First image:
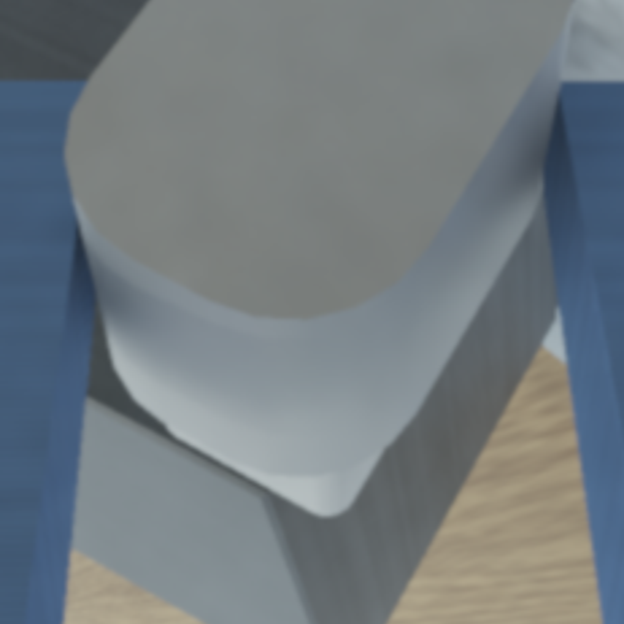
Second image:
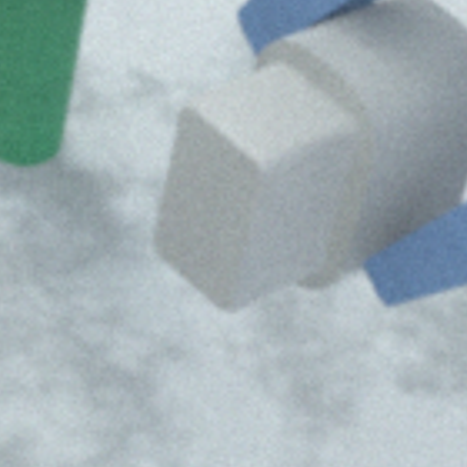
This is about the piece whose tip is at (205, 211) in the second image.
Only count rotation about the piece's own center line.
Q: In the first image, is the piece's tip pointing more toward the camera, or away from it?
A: away
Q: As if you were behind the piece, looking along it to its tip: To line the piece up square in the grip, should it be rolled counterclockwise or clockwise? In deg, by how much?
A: counterclockwise, 31 deg
